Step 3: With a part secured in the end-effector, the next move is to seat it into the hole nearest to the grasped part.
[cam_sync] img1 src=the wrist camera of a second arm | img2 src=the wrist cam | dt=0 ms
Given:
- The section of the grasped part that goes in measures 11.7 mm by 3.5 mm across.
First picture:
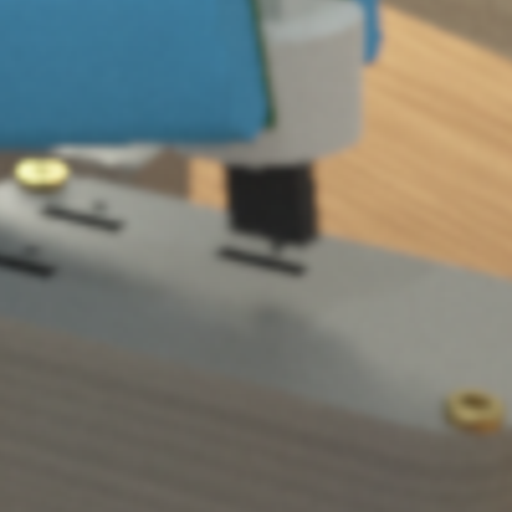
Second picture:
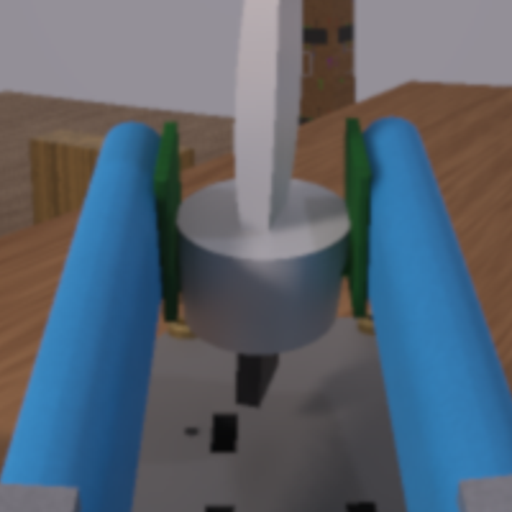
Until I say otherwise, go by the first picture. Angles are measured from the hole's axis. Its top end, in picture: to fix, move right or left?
right
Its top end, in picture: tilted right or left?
left
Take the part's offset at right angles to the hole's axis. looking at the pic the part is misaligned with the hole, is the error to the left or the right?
to the right
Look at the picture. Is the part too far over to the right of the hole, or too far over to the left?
right
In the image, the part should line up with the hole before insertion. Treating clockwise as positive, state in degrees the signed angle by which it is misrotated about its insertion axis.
+14°
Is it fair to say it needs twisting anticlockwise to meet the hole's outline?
Yes
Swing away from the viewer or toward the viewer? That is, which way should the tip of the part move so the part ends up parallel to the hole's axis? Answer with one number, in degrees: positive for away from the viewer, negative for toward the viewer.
0
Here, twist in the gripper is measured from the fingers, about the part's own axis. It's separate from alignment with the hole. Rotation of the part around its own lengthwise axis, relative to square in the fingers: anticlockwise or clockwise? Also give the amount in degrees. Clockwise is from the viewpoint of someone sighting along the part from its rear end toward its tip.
clockwise, 14°
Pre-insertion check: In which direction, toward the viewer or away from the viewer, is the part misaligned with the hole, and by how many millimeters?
Toward the viewer, 5.8 mm
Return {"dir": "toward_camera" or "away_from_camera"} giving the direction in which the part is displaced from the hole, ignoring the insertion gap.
{"dir": "toward_camera"}
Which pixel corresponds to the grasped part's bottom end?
(274, 236)
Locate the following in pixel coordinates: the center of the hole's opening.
(261, 261)
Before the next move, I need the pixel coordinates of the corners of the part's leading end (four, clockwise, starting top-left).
(230, 232), (247, 223), (319, 239), (302, 249)
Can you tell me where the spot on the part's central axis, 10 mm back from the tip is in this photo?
(267, 158)
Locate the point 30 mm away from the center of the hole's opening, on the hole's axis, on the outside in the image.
(273, 30)
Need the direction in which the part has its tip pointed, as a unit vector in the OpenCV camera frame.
[0.16, 0.84, 0.52]
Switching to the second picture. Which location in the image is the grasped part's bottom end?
(257, 385)
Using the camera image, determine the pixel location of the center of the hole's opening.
(224, 432)
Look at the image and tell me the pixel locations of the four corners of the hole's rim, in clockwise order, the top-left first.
(213, 413), (238, 413), (236, 452), (209, 453)
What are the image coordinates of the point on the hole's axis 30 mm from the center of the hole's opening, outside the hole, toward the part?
(219, 238)
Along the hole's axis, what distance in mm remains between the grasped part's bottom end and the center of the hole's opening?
5.9 mm
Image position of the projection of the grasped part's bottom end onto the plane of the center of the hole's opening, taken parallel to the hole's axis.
(258, 420)
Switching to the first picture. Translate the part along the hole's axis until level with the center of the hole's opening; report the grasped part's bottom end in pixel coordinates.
(271, 280)
